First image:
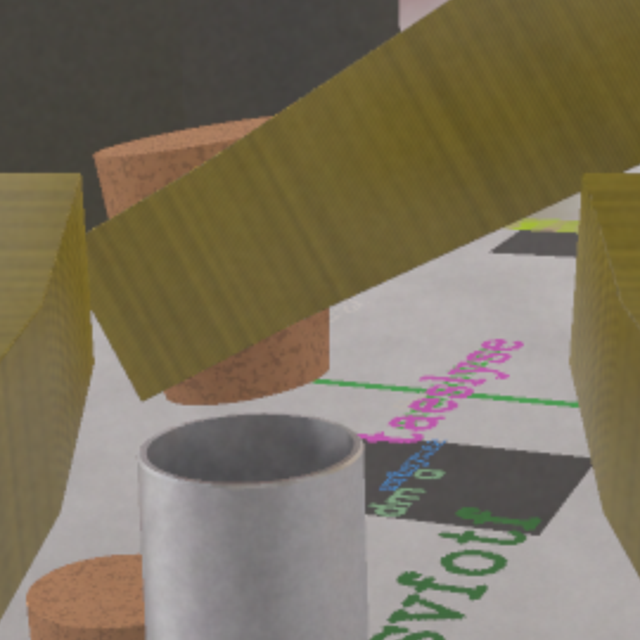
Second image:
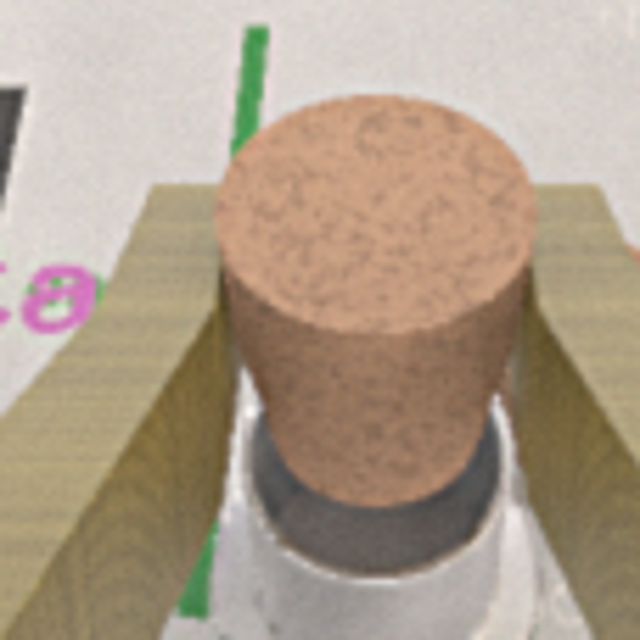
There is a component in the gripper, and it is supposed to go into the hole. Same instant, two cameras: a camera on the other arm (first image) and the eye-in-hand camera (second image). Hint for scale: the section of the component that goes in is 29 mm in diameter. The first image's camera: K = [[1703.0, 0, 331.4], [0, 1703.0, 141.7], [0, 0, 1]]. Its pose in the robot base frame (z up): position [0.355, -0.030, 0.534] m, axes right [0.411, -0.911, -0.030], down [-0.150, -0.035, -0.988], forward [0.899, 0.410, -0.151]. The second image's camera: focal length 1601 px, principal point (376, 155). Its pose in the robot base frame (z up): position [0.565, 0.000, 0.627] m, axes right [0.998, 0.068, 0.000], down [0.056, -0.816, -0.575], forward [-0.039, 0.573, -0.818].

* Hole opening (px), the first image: (250, 446)
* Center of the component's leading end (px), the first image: (247, 380)
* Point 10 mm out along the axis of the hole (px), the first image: (247, 377)
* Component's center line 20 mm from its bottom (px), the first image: (222, 241)
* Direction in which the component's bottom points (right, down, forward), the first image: [0.17, 0.98, 0.10]
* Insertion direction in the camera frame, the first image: [0.03, 0.99, 0.15]
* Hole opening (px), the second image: (376, 450)
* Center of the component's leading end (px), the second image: (376, 414)
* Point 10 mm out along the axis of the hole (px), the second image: (376, 413)
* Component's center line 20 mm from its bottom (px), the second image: (376, 303)
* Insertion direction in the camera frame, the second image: [0.00, 0.57, 0.82]
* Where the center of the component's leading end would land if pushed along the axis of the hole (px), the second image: (376, 450)
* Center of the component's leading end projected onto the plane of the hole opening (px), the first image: (250, 446)
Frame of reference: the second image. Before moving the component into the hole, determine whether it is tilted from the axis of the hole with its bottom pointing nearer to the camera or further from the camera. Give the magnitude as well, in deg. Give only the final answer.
Nearer, 8 degrees
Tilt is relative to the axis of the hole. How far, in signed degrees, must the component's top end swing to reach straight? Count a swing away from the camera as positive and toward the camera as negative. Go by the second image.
-8°
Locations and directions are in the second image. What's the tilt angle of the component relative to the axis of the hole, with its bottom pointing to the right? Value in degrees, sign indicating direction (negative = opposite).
0
